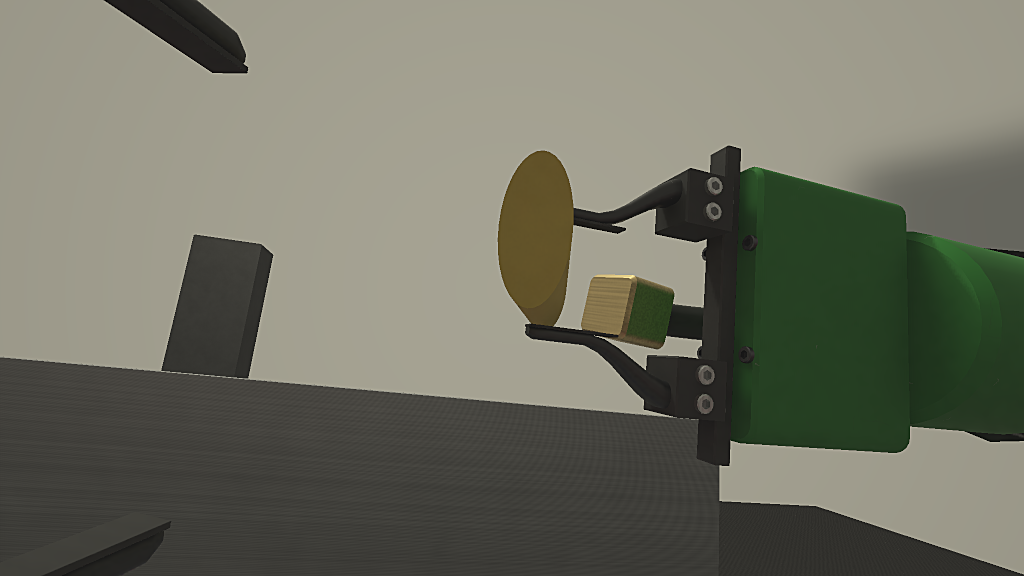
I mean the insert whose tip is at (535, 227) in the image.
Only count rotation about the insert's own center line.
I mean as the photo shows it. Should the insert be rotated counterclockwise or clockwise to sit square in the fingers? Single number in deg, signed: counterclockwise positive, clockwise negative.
0
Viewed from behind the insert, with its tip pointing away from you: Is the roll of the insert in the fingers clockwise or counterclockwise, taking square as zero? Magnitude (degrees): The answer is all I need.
0°
